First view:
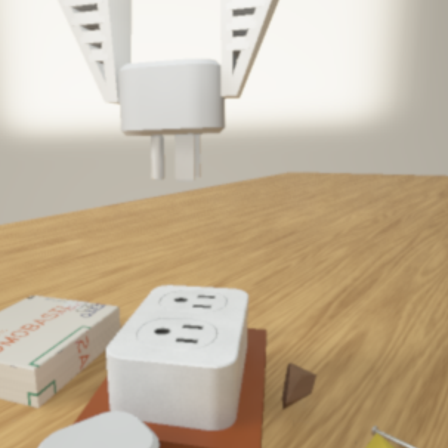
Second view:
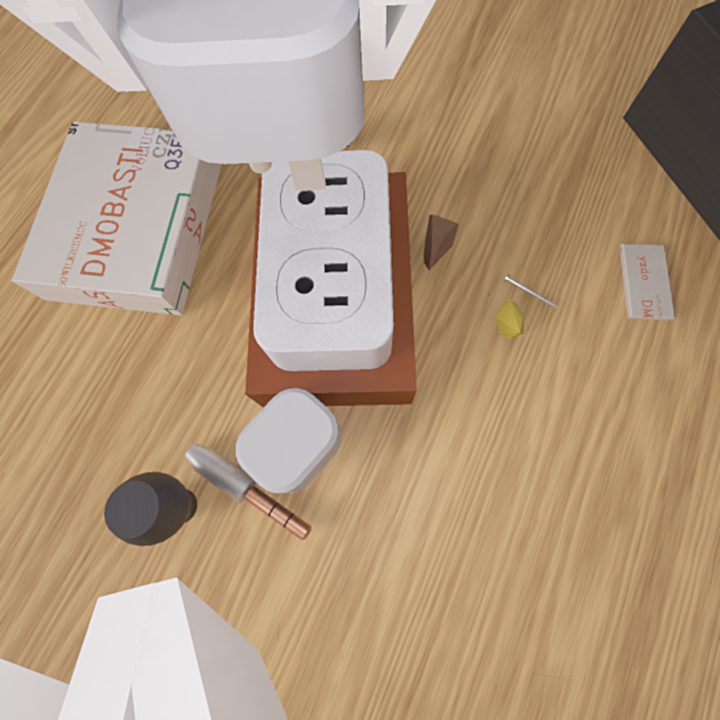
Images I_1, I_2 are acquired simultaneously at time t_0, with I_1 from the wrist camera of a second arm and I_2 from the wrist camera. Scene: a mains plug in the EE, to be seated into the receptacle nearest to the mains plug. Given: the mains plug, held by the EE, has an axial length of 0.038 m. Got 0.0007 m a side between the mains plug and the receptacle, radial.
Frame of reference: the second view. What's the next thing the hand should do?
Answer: It's lined up and straight, so push it straight in.
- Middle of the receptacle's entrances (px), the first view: [176, 332]
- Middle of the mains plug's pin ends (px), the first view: [174, 179]
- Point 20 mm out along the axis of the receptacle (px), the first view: [175, 283]
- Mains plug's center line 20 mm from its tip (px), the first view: [173, 120]
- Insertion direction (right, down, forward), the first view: [0.03, 0.97, 0.25]
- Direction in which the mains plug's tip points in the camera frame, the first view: [0.03, 0.97, 0.25]
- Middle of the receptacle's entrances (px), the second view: [321, 284]
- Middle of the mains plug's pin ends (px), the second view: [288, 164]
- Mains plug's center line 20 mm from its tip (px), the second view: [266, 85]
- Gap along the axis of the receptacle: 59.1 mm
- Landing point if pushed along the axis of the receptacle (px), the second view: [322, 284]
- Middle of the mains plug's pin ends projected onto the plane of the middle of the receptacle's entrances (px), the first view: [177, 332]
